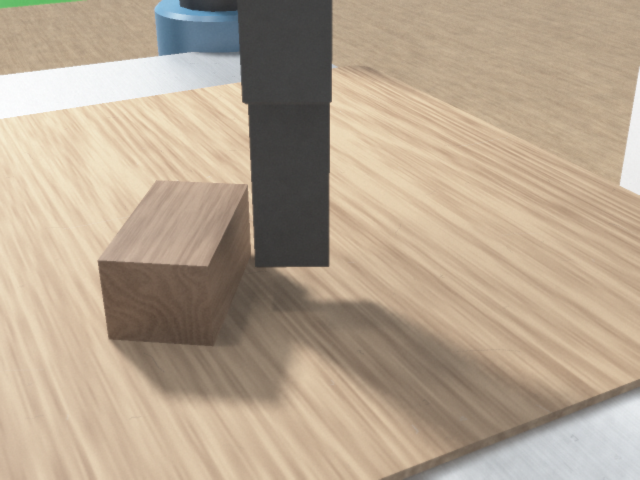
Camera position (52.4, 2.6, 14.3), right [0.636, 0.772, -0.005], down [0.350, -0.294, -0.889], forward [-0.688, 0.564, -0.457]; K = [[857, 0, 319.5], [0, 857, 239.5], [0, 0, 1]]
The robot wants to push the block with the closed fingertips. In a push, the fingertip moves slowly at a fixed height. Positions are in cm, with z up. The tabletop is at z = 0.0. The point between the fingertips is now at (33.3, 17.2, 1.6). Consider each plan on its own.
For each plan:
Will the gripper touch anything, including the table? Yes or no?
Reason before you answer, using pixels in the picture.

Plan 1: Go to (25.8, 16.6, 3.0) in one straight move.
Path of the gripper's tip: (293, 250) to (153, 146)
Height above the table: 1.6 cm to 3.0 cm
After 0.9 cm, a finger hits the block at (241, 195).
Answer: Yes

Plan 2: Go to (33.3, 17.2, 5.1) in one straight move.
Path of the gripper's tip: (293, 250) to (291, 147)
Height above the table: 1.6 cm to 5.1 cm
Nothing is in the way.
Answer: No
